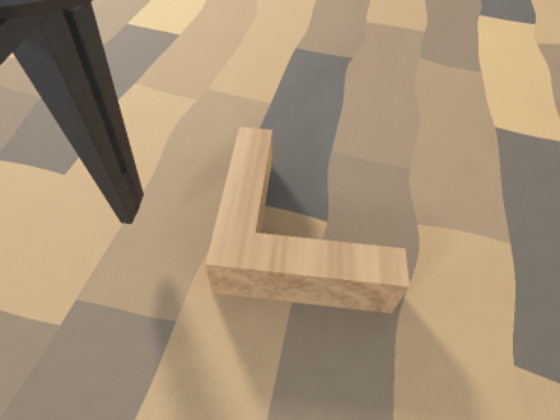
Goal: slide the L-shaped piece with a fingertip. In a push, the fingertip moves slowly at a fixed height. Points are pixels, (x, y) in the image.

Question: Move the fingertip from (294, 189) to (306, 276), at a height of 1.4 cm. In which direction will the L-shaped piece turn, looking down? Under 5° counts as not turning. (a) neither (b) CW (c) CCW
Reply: b
